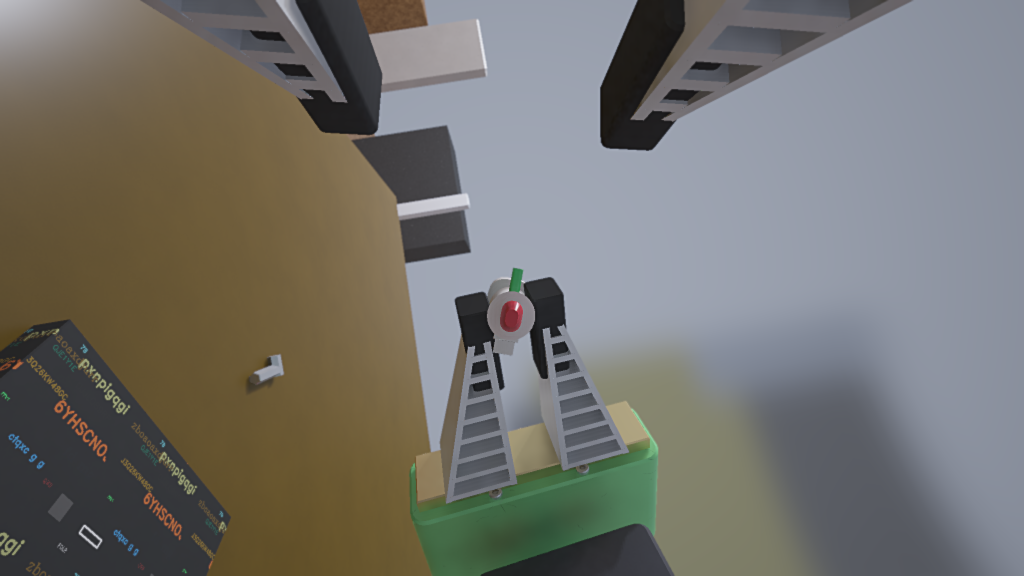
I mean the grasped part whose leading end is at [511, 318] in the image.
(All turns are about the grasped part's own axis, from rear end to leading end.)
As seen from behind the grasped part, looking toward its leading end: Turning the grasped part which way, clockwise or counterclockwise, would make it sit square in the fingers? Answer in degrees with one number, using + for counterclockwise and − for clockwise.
-22
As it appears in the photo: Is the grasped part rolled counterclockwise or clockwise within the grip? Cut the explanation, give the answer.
clockwise
